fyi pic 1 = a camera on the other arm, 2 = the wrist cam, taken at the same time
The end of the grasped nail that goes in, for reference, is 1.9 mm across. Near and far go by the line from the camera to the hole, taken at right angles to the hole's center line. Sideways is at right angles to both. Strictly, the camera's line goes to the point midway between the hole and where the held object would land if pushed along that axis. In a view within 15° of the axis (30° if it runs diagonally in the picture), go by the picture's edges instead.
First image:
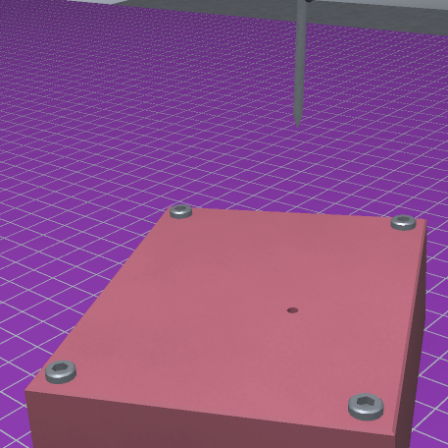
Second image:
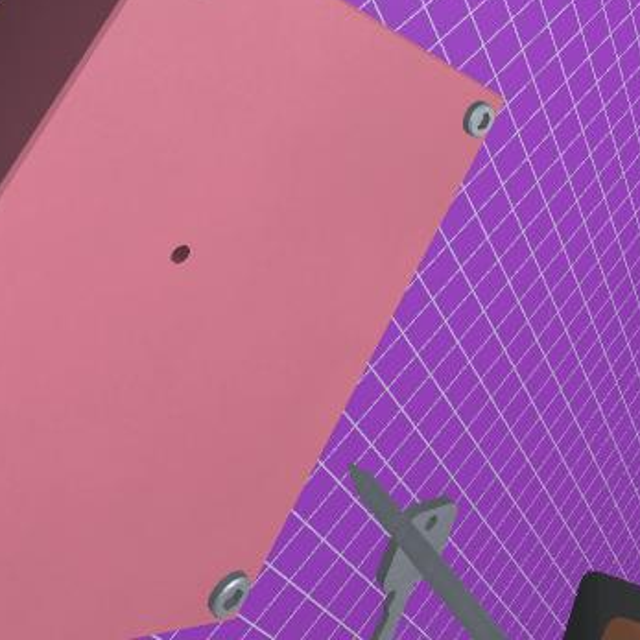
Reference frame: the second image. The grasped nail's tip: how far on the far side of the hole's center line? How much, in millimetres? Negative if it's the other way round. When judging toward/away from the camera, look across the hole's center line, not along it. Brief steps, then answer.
The second image: tip at [348, 463], hole at [180, 254]
The first image: tip at [297, 127], hole at [292, 310]
Let g be the gap along the axis, d the offset away from the second image's camera, and s the offset to the right in the second image
s ≈ -2.2 mm
In the second image it looks 25.2 mm out along the axis: 0.64 g + 0.77 d + 0.01 s = 25.2
In the first image it looks 2.3 mm across the axis (right is positive): -0.8 d - 0.6 s = 2.3
Solving: g = 40.9 mm, d = -1.2 mm
Final answer: -1.2

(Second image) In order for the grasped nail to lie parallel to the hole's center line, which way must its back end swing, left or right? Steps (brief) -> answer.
Tip at [348, 463]
10 mm back along its center line: [409, 538]
If it were straight, that would be at [415, 535]
The difference has a component of 6.4 px left
At about 13.65 px/mm, that's 6.4 / 13.65 = 0.5 mm
Its back end leans asin(0.5 / 10) = 3° that way, so its tip points right
Final answer: Right
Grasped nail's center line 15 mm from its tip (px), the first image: [300, 54]
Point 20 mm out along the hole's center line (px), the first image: [289, 225]
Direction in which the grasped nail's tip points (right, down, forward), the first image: [0.02, 0.94, 0.35]
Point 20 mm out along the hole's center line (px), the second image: [259, 335]
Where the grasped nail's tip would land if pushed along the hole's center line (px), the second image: [160, 262]
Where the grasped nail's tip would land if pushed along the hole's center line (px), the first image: [303, 307]
